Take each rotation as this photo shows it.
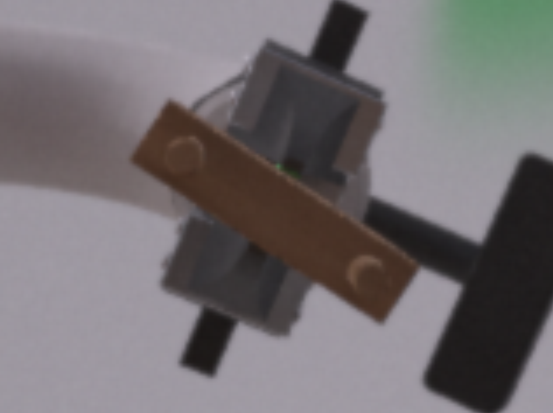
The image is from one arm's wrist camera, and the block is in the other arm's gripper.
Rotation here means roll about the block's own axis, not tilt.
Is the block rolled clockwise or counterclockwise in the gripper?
Clockwise
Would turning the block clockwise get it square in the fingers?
No
